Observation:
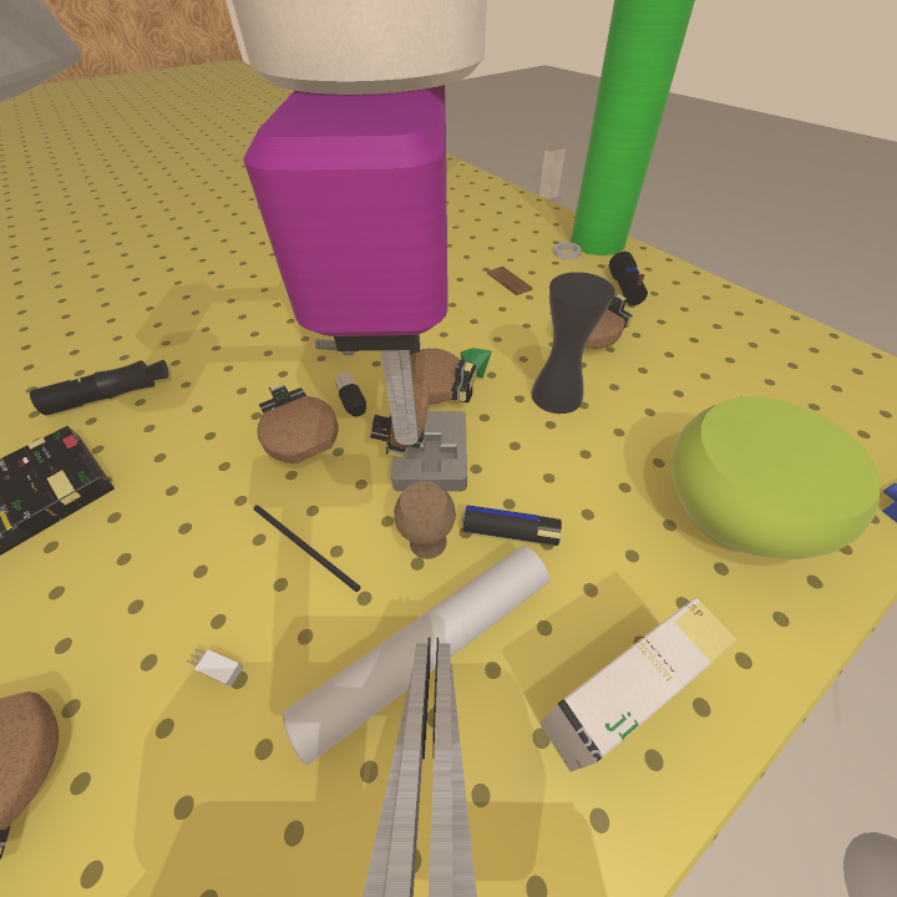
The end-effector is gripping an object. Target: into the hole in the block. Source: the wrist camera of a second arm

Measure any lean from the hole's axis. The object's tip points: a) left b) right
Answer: a

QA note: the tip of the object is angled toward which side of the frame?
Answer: Left

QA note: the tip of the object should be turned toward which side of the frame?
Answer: Right

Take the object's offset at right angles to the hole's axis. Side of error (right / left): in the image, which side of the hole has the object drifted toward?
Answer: Left

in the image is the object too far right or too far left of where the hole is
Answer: too far left

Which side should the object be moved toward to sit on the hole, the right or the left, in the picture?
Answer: right
